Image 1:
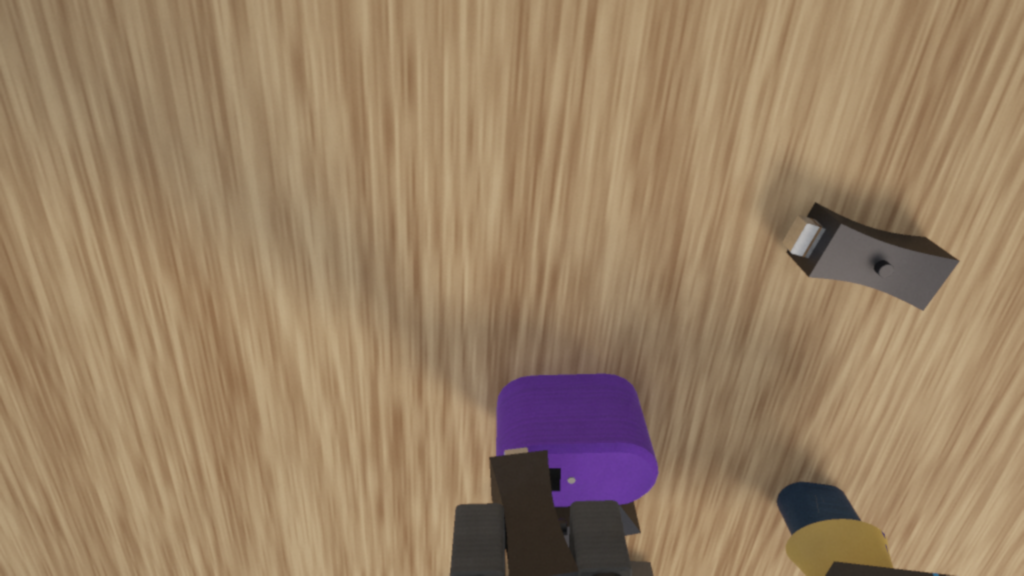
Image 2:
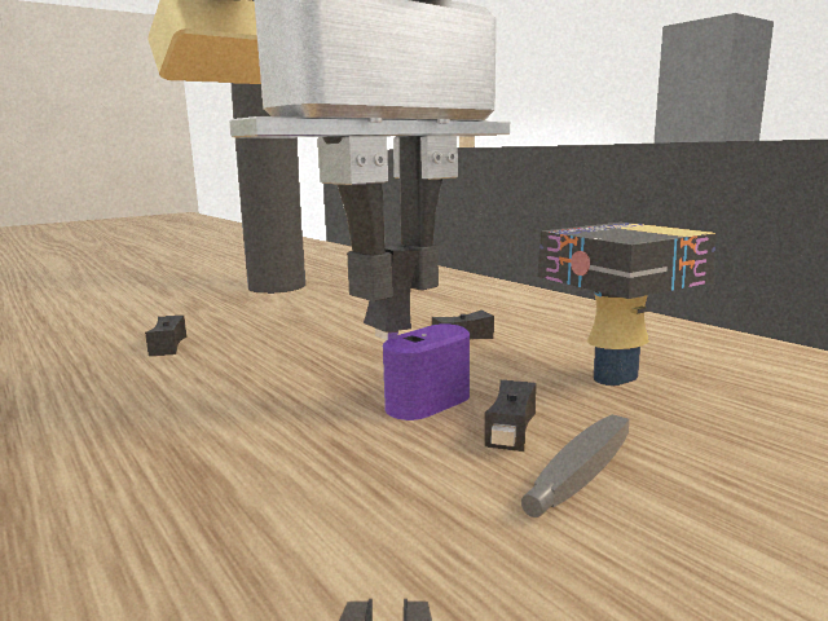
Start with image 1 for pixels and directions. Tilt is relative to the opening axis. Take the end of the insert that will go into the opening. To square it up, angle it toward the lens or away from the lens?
Away from the lens

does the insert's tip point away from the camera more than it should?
no

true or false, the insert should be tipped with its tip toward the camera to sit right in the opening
false

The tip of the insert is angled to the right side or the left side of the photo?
It is angled to the left side.

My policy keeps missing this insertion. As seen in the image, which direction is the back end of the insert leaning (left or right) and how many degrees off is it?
Right, 8 degrees

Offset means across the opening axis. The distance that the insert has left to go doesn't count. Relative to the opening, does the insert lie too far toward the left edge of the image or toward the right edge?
It lies too far toward the left edge.

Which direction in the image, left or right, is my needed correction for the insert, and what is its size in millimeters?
Right, 8 mm

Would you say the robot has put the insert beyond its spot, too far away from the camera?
No
